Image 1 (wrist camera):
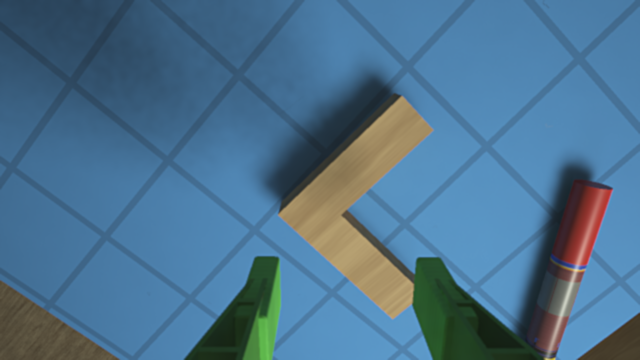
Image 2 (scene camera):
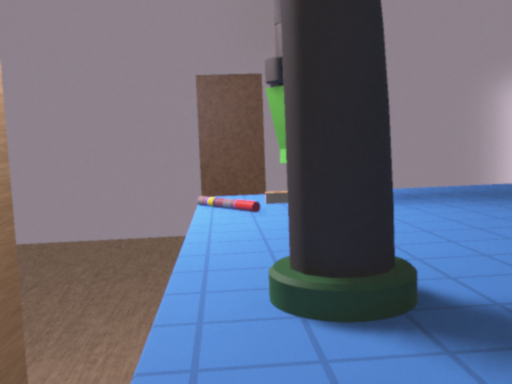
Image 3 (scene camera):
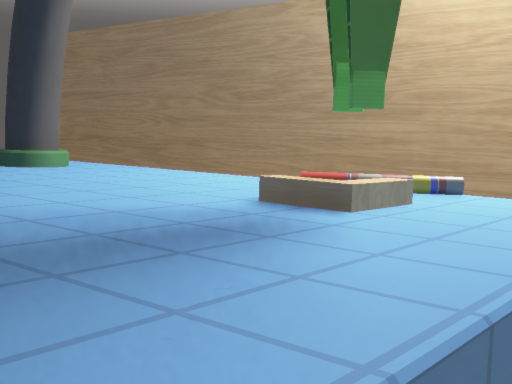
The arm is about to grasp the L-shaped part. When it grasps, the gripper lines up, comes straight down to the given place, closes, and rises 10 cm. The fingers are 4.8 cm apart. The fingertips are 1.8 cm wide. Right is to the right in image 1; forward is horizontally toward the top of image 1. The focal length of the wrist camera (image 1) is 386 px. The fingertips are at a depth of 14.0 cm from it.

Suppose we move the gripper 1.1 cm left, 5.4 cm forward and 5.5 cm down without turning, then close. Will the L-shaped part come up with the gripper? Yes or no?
No

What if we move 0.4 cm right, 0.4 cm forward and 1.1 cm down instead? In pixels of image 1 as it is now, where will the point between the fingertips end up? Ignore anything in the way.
[357, 257]

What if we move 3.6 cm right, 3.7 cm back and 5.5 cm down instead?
[408, 287]

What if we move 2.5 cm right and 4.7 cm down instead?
[392, 229]
